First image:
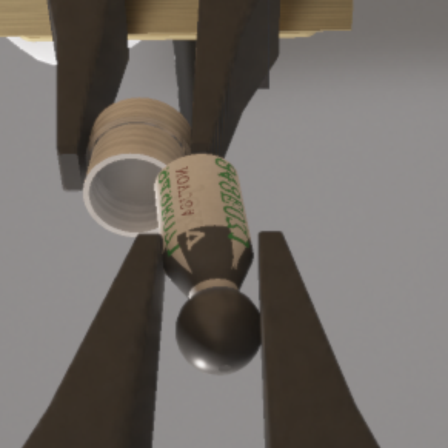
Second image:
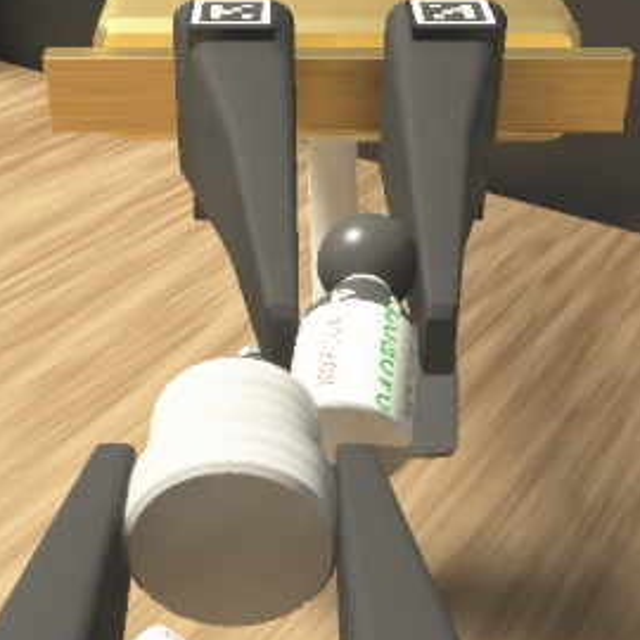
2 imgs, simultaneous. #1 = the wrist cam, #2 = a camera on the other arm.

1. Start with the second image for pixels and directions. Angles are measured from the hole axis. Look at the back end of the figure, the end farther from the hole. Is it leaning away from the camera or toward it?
Toward it
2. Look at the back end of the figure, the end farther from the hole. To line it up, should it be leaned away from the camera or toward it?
Away
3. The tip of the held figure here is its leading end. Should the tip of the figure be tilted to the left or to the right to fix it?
The tip should be tilted to the right.
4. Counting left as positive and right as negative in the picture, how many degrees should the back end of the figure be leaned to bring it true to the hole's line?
8°
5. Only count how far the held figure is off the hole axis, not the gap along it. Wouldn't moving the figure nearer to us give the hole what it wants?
Yes
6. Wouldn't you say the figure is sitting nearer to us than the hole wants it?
No
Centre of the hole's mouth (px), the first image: (133,196)
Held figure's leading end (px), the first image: (196,182)
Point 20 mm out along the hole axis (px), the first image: (123,252)
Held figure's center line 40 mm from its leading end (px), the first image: (221,344)
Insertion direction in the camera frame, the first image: [-0.01, -0.54, 0.84]
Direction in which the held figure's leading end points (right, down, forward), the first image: [-0.15, -0.72, 0.68]
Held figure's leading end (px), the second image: (344,446)
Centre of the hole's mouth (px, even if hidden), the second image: (237,428)
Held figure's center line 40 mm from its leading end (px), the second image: (369,250)
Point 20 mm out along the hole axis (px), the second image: (241,346)
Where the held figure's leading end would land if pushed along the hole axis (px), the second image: (345,468)
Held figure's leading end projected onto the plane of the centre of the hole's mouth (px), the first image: (197,170)
